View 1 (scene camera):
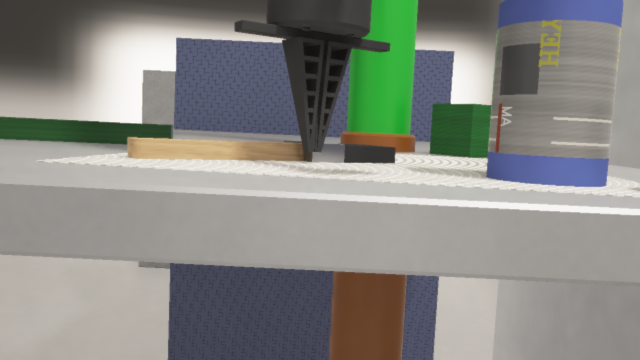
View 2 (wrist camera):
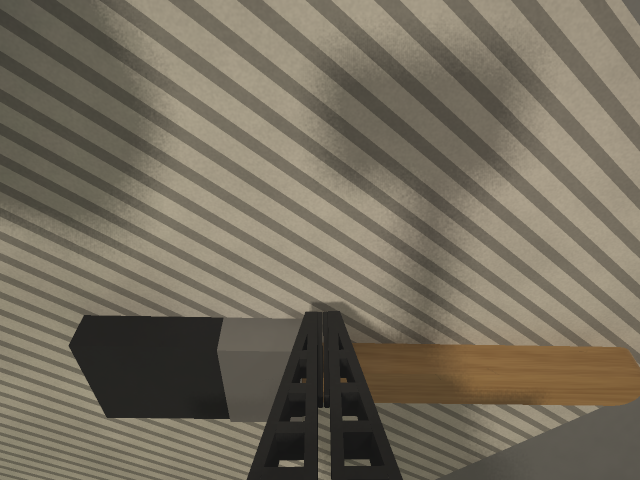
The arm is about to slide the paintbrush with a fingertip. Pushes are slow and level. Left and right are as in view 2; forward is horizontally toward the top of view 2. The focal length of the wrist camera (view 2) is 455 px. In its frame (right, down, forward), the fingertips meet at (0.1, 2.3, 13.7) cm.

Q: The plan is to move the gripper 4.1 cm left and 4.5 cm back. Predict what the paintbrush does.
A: It slides, and turns counterclockwise by about 20° (seen from above).
